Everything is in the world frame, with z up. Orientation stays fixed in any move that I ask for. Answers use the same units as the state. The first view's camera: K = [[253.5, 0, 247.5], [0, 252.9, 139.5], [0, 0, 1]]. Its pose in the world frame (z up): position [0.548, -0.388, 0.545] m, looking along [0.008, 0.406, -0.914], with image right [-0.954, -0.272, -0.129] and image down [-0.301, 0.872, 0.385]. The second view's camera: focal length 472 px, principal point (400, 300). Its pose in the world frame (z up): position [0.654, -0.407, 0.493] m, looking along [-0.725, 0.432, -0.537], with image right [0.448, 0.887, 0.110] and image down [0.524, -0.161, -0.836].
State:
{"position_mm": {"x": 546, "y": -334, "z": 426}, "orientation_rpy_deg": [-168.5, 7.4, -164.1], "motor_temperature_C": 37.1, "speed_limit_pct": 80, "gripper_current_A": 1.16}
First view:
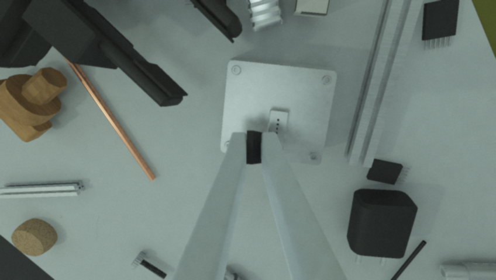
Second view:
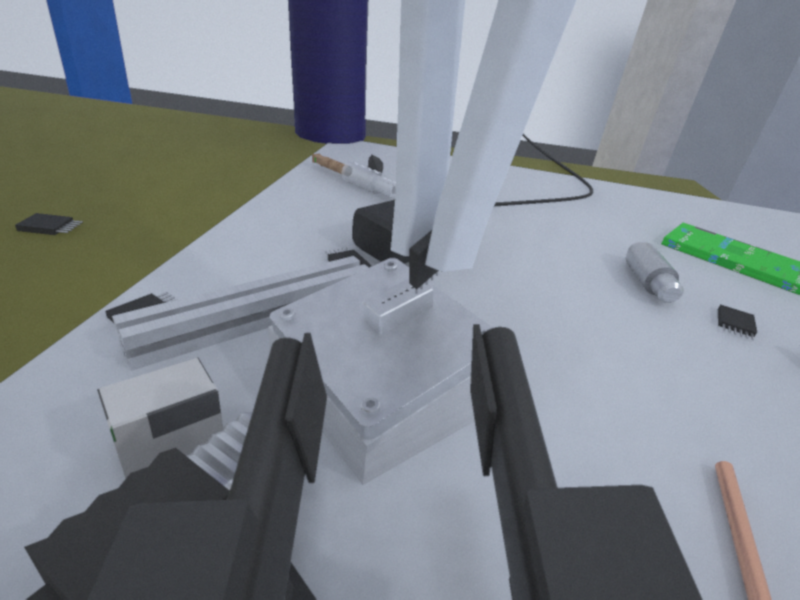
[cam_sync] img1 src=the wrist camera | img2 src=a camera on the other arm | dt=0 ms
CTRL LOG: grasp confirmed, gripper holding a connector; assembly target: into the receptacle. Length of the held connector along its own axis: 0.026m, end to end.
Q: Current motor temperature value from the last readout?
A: 37.1 C

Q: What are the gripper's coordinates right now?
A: {"x": 546, "y": -334, "z": 426}
